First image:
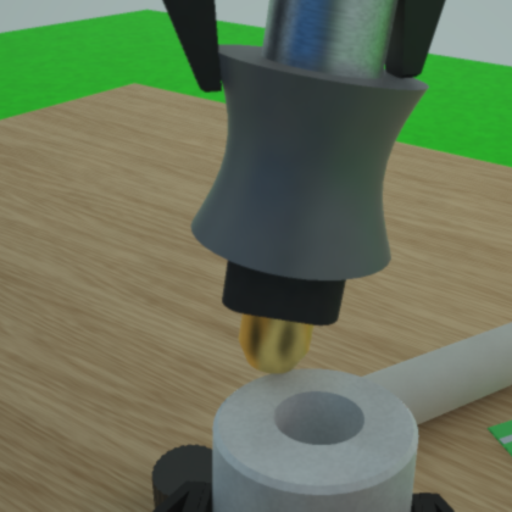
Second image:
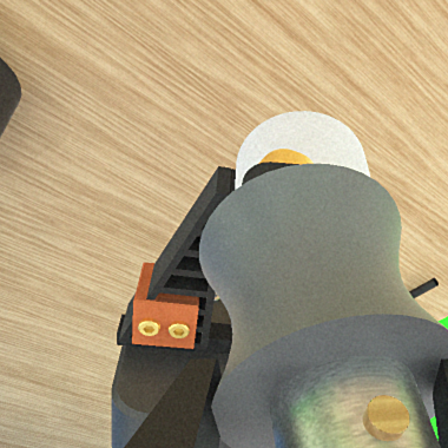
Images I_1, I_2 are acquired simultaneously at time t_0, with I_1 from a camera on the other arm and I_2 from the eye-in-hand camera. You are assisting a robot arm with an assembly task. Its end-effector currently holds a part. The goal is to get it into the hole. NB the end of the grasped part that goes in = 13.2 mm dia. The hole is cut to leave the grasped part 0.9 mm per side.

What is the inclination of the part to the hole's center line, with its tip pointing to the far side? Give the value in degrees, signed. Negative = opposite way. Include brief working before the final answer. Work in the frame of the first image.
If it were straight, the part would be seen about 60° from end-on
It's seen about 60° from end-on
Its tail end leans 60 - 60 = 0°
Answer: 0
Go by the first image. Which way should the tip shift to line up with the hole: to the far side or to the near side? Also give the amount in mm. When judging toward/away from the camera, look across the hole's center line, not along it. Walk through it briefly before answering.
The first image: tip at [271, 359], hole at [319, 416]
The second image: tip at [282, 168], hole at [310, 226]
Let g be the gap along the axis, d the offset away from the first image's camera, and s the offset to the right in the first image
s ≈ -8.8 mm
In the first image it looks 9.5 mm out along the axis: 0.83 g + 0.56 d + 0.03 s = 9.5
In the second image it looks -12.2 mm out along the axis: 0.63 g - 0.75 d + 0.21 s = -12.2
Solving: g = 1.6 mm, d = 15.1 mm
Answer: near side, 15.1 mm
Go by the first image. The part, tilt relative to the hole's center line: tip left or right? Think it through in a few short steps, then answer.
Tip at [271, 359]
50 mm back along its center line: [317, 93]
If it were straight, that would be at [279, 88]
The difference has a component of 37.7 px right
At about 6.11 px/mm, that's 37.7 / 6.11 = 6.2 mm
Its tail end leans asin(6.2 / 50) = 7° that way, so its tip points left
Answer: left
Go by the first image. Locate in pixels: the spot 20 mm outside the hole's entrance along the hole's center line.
[325, 306]
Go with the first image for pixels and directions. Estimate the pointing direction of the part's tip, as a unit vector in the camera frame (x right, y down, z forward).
[-0.18, 0.94, 0.29]
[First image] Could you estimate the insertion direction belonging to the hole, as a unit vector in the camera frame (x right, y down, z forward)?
[-0.05, 0.95, 0.29]
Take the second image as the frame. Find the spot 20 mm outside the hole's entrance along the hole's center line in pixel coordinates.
[316, 288]
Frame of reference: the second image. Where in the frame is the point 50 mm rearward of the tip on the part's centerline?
[335, 371]
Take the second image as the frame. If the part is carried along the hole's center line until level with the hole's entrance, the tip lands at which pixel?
[281, 164]
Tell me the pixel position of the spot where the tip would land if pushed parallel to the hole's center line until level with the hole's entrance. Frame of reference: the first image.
[271, 367]
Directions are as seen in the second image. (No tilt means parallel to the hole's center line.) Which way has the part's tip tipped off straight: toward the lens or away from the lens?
Toward the lens, by 2°.
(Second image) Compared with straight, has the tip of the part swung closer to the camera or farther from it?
closer
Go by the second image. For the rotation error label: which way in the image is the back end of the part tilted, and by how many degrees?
Right, 7°
